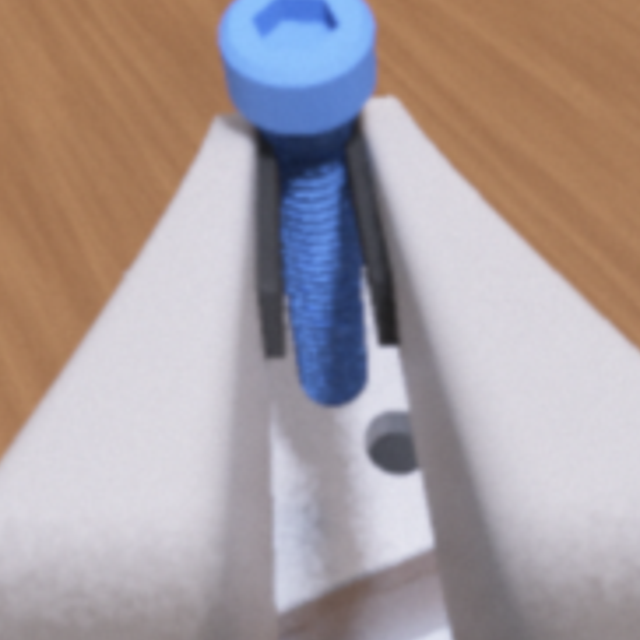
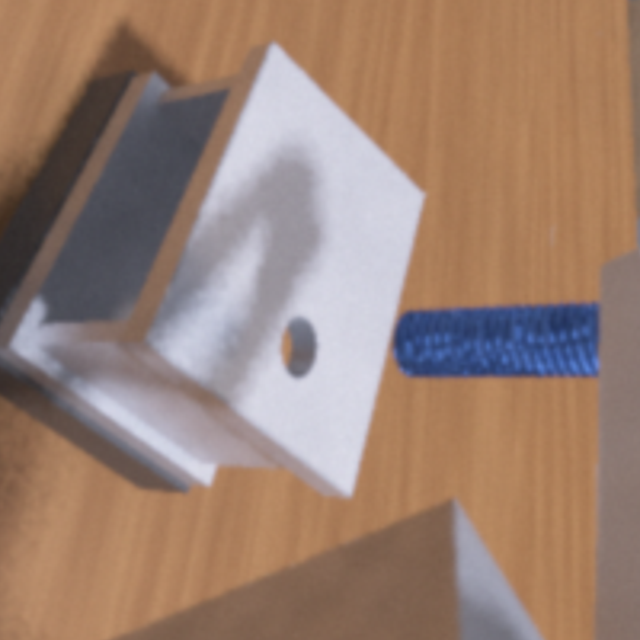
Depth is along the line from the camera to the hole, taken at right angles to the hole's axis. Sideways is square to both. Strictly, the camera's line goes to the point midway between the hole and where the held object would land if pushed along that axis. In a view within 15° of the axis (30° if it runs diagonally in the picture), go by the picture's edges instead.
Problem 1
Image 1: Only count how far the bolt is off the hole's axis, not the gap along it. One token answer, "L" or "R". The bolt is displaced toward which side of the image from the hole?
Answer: L
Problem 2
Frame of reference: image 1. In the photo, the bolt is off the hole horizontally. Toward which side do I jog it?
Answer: The right side
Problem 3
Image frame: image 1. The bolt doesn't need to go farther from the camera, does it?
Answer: Yes, it does.
